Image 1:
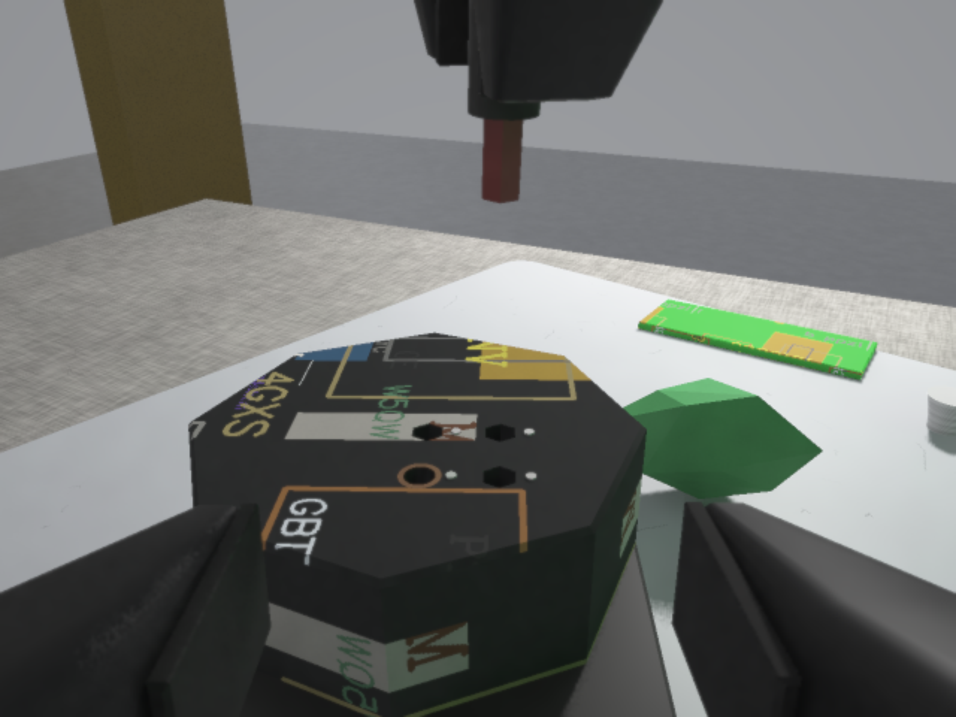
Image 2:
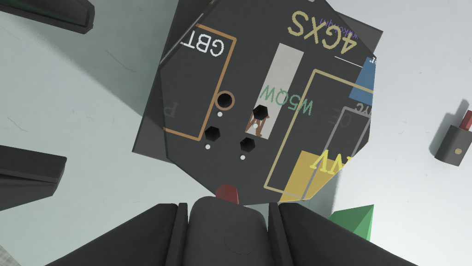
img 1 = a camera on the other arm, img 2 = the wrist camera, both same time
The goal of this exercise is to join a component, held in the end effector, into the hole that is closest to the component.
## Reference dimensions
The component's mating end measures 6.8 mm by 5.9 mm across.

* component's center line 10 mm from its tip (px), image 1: [502, 133]
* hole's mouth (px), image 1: [499, 476]
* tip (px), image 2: [227, 193]
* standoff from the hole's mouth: 53.3 mm
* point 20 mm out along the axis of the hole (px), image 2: [216, 151]
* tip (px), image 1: [500, 196]
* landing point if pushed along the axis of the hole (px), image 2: [212, 133]
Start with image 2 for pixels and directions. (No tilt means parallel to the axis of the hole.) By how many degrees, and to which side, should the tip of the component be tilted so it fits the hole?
6° to the left
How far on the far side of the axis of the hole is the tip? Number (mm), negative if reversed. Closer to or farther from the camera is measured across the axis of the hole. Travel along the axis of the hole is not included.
0.0
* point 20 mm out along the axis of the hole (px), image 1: [499, 382]
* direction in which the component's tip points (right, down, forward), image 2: [-0.02, -0.32, 0.95]
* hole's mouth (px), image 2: [212, 133]
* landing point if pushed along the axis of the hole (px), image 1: [499, 476]
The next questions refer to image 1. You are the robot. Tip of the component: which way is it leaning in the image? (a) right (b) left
b
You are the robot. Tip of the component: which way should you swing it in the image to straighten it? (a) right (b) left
a
